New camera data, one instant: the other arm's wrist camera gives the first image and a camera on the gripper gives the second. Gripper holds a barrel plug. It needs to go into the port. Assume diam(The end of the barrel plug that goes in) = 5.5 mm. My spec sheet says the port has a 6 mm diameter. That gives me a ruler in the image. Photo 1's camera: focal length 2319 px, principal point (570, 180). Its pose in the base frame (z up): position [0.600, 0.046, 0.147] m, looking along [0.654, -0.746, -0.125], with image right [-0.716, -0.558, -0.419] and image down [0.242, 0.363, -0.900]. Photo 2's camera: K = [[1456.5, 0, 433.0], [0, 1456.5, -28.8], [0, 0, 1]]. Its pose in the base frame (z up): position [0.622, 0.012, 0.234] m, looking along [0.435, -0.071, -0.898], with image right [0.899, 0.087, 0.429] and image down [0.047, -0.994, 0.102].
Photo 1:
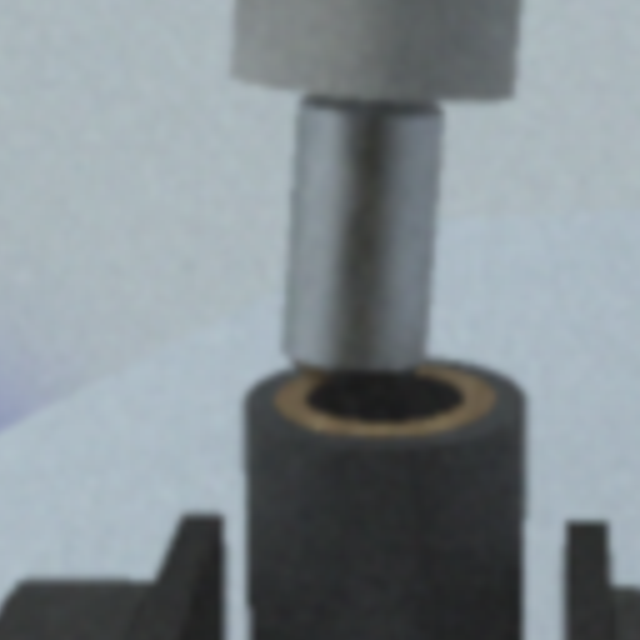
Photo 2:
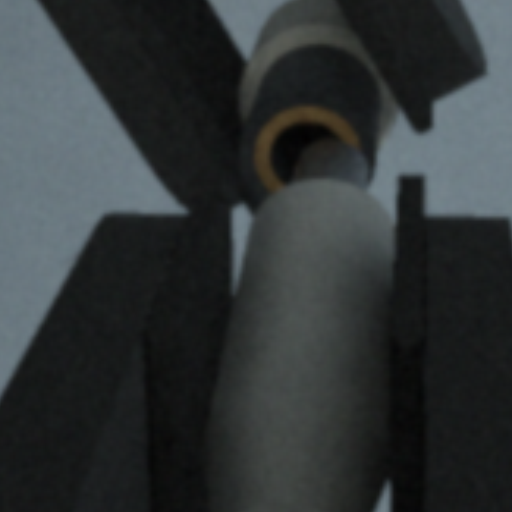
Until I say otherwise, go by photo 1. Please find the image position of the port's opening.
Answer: (385, 398)
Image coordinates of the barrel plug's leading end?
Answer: (352, 375)
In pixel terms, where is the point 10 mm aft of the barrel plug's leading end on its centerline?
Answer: (371, 111)
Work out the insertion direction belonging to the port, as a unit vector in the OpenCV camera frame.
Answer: [-0.02, 0.97, 0.24]
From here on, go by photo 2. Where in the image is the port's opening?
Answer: (308, 156)
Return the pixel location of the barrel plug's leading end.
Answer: (332, 166)
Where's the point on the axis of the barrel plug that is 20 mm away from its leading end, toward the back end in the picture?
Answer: (313, 323)
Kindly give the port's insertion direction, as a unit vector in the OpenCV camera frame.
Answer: [-0.01, -0.25, 0.97]
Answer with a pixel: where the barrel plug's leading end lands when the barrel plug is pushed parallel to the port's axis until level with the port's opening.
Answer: (333, 164)
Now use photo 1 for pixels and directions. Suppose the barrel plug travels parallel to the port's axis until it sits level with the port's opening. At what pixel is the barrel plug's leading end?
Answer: (352, 385)
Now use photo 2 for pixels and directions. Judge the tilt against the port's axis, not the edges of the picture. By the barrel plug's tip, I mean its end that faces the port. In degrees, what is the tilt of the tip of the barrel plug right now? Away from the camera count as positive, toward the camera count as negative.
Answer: -7°
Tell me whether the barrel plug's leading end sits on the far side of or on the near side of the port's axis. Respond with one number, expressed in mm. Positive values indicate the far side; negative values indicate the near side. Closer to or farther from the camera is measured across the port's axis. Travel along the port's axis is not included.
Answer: 0
